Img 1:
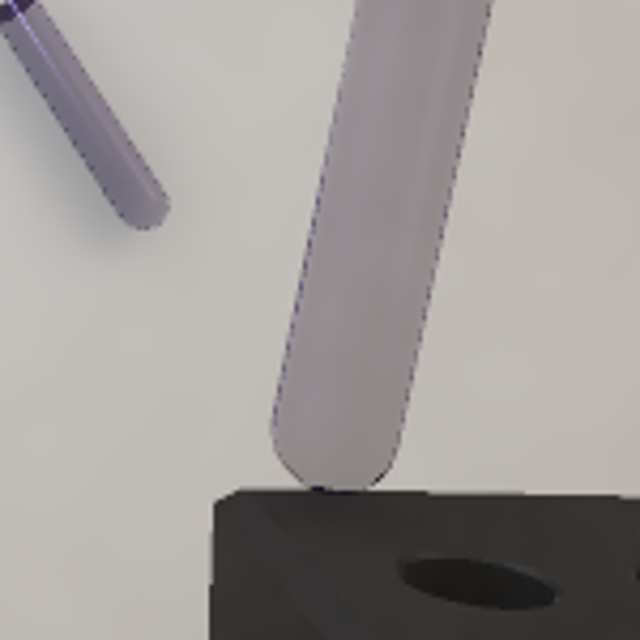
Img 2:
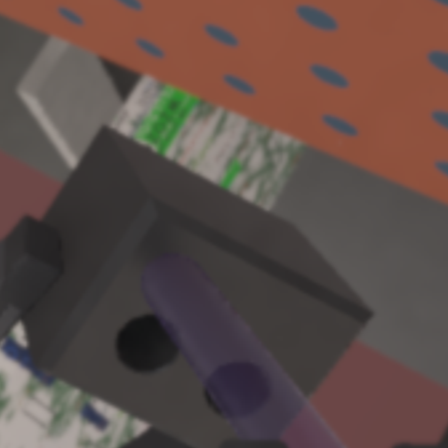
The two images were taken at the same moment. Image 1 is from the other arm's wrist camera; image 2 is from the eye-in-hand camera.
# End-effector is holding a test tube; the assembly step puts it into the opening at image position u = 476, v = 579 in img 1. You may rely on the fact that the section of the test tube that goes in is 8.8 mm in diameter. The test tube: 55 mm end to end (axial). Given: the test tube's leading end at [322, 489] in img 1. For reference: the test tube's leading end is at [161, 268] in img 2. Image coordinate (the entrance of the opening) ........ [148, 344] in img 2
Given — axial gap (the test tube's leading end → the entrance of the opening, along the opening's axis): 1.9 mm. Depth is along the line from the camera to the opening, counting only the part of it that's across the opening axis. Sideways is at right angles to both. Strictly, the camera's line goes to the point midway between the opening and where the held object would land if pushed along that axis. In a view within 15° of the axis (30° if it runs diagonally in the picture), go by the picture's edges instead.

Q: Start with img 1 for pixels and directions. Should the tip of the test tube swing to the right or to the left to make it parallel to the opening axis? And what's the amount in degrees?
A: 8° right
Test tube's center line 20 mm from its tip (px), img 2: [227, 356]
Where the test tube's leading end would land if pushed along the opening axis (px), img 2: [157, 261]
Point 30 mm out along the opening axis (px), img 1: [498, 120]
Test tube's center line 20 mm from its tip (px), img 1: [378, 219]
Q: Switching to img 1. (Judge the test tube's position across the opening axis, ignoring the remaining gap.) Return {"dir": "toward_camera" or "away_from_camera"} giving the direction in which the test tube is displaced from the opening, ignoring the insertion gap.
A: {"dir": "away_from_camera"}
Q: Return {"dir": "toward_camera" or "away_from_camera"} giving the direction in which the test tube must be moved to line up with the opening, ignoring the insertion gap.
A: {"dir": "toward_camera"}
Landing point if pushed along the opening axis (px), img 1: [321, 515]
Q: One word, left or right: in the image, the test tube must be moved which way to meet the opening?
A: right
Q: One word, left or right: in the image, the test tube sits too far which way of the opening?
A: left
